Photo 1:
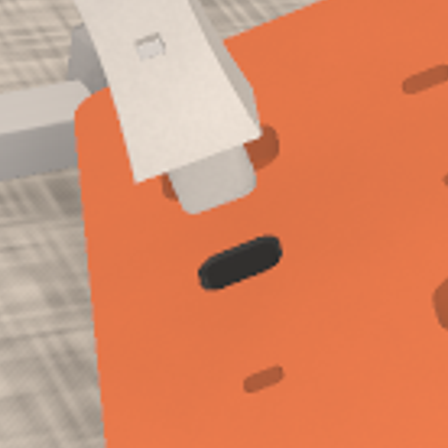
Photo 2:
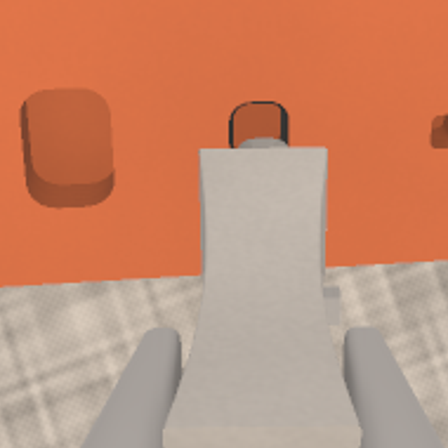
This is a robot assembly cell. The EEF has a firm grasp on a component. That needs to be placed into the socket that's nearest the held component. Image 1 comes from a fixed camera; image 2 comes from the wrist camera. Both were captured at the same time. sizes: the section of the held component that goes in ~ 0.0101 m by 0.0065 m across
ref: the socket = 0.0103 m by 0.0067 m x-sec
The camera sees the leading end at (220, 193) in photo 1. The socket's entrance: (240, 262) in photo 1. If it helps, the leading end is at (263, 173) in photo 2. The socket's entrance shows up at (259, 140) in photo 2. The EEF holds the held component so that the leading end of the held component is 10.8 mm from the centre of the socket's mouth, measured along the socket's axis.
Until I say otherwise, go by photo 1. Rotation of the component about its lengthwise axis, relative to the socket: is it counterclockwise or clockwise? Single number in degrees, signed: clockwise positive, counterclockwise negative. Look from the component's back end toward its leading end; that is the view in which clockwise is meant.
0
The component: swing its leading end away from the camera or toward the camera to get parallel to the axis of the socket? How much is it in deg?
Away, 5°
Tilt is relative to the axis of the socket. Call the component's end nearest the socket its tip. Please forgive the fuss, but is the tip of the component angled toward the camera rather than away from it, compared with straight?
Yes
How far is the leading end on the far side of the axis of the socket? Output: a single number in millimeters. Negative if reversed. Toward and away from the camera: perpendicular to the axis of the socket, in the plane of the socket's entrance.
0
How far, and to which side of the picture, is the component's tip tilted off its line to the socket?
2° to the left
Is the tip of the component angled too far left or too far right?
Too far left
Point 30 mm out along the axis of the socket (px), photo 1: (150, 80)
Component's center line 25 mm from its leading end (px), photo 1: (148, 27)
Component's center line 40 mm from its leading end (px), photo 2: (262, 418)
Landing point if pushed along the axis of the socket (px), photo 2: (256, 130)
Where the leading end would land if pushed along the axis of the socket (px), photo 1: (251, 256)
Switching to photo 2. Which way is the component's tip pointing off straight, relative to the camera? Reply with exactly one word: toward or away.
away
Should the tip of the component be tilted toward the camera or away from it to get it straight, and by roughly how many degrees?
Toward the camera, 2°
